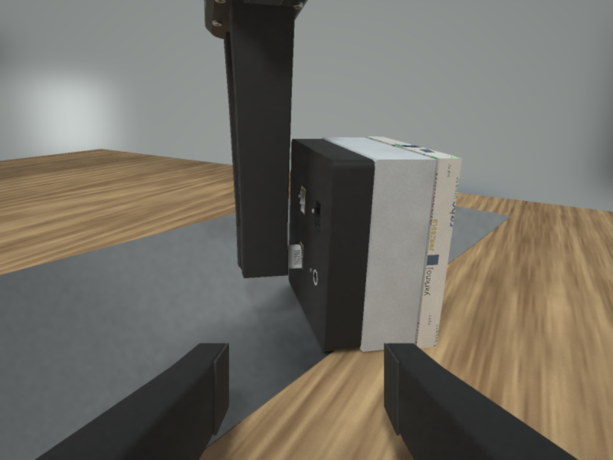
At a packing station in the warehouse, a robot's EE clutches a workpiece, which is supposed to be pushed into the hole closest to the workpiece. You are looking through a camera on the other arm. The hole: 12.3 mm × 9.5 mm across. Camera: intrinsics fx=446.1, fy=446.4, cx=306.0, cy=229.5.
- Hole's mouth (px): [301, 255]
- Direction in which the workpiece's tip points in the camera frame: [0.99, -0.05, 0.15]
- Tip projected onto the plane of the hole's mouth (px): [301, 255]
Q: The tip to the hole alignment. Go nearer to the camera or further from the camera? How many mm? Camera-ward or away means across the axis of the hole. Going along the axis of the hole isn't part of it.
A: Hard to tell from this view: somewhere between 7.0 mm nearer and 4.0 mm further. I'd look again from closer, or from another side.
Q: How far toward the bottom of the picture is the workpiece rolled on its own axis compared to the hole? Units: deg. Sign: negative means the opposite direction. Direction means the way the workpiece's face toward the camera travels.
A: -10.1
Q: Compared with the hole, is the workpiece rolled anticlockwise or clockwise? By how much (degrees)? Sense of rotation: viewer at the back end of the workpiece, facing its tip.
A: Anticlockwise, 10.1°
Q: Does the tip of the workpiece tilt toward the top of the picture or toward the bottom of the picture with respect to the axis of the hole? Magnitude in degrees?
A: Up, 0.1°
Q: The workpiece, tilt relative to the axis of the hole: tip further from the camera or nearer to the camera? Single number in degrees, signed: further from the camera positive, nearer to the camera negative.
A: -4.6
